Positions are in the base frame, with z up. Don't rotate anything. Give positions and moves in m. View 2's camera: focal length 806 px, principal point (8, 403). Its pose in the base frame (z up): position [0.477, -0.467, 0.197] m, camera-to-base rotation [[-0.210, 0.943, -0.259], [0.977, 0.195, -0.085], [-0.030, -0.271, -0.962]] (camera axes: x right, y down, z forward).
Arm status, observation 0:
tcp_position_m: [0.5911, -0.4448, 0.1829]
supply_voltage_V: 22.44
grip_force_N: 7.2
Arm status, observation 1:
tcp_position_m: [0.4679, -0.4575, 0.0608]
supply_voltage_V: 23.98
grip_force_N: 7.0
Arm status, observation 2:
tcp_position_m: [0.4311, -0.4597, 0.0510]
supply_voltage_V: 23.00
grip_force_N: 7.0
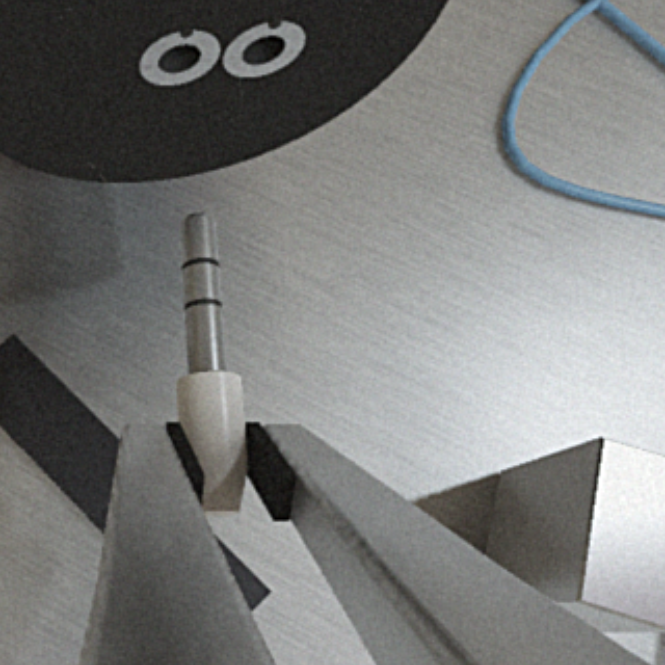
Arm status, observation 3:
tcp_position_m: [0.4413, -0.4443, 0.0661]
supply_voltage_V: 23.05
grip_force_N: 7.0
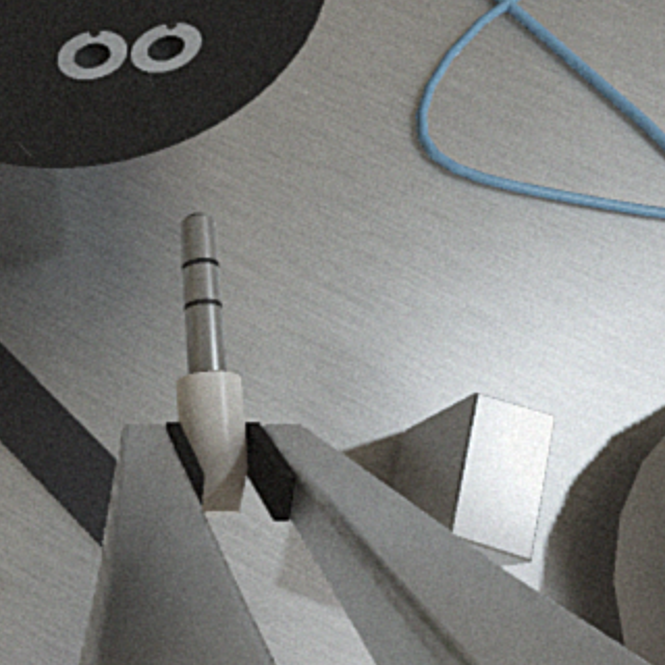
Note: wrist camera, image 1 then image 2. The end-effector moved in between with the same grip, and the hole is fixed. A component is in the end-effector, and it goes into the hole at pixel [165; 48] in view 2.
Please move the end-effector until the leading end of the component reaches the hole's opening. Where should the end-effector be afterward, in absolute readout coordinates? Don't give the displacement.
[0.4080, -0.4554, 0.0674]
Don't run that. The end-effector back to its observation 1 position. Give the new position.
[0.4679, -0.4575, 0.0608]
